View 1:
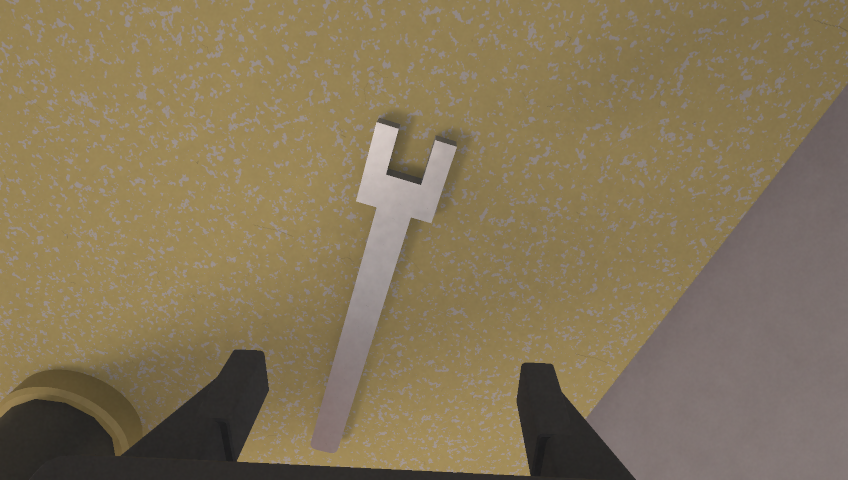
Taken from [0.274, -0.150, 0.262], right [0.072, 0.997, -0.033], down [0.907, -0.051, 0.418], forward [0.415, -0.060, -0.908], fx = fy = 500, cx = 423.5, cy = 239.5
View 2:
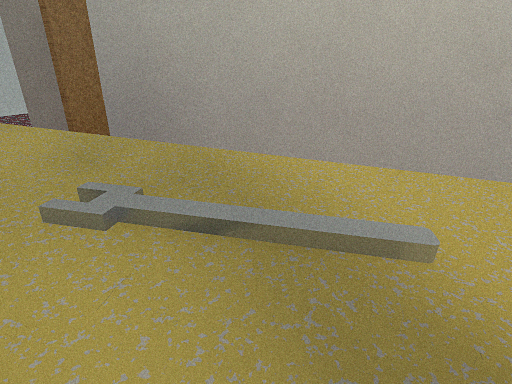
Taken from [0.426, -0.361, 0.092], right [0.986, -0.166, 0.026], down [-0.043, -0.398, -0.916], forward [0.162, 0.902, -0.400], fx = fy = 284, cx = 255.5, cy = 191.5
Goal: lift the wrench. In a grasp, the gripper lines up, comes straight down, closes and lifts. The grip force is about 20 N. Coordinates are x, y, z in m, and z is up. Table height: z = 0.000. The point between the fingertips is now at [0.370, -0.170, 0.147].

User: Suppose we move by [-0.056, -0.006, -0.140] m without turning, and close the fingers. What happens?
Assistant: The fingers miss it, and close on air.

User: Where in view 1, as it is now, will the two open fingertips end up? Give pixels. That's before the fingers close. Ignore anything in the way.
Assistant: [321, 97] and [468, 103]

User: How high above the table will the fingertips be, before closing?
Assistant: 0.007 m

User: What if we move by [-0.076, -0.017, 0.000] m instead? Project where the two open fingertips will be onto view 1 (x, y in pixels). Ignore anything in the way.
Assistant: [127, 111] and [444, 123]

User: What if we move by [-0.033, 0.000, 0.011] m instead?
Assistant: [225, 294] and [525, 307]

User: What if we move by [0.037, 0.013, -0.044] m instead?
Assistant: [351, 372] and [534, 380]

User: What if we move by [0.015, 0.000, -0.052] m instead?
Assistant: [316, 315] and [500, 323]
